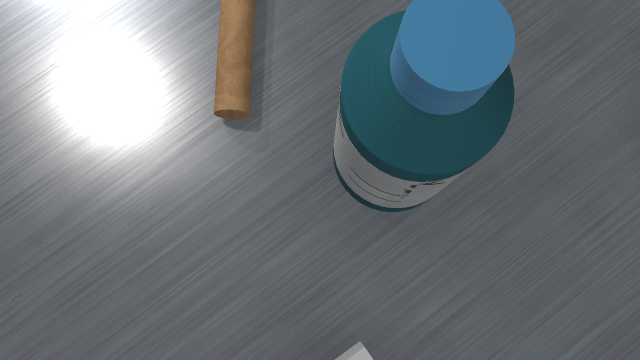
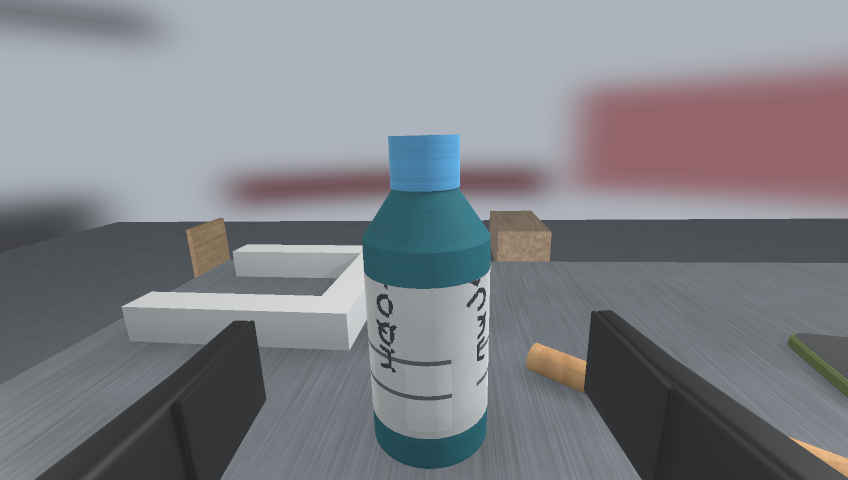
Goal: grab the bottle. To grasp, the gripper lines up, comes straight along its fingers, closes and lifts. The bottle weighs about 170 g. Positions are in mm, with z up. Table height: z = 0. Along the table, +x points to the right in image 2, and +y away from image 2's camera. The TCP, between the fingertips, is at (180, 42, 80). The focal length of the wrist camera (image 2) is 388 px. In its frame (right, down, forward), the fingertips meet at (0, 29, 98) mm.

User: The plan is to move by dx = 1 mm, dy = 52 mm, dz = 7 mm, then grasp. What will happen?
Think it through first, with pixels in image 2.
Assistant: Open fingertips: (315, 266) and (534, 260)
Their height above the table: 87 mm
Way in: clear.
The fingers overlap it by 8 mm from their tips.
They meet a corner or a slope.
That's too steep for friction to hold.
Answer: It slips out as the fingers close.
